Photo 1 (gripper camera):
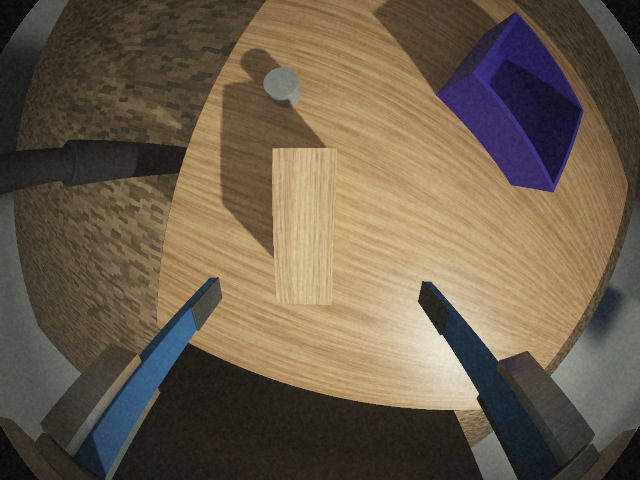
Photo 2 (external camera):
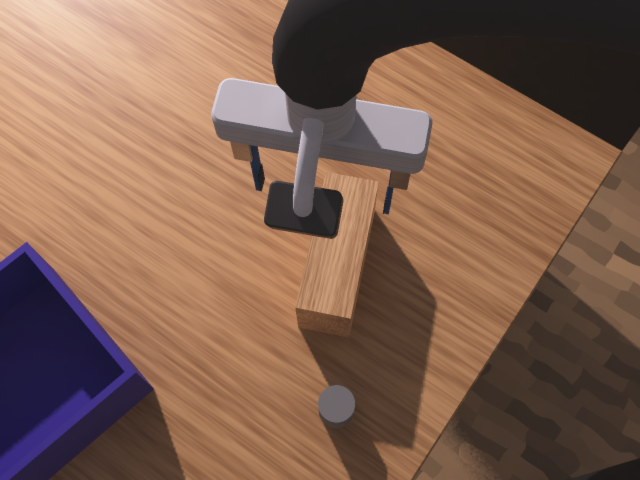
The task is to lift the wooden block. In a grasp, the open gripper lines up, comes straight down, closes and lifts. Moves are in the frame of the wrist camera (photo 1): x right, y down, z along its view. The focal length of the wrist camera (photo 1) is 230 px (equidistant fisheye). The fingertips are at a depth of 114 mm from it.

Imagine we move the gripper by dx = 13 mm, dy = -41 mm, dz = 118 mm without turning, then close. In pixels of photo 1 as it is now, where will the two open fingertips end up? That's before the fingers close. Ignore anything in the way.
(280, 225) and (384, 227)

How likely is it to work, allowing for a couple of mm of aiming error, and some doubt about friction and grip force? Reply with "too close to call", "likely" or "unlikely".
too close to call
